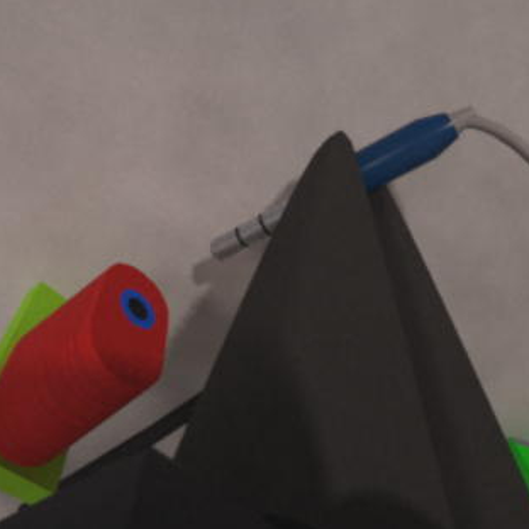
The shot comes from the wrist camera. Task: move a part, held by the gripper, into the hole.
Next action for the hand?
Tilt the part's back end 9° up in the image and 4° away from the camera, pivoting on its tip. Shift the part 12.4 mm toward the camera. Then slide it straight in.
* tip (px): [214, 251]
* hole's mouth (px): [138, 308]
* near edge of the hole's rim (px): [132, 313]
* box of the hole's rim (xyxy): [128, 297, 147, 320]
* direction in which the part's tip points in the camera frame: [-0.86, 0.47, 0.22]
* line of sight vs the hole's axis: 59°
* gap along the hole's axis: 20.8 mm
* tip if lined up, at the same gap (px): [199, 261]
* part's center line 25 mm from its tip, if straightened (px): [285, 197]
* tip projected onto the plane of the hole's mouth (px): [158, 294]
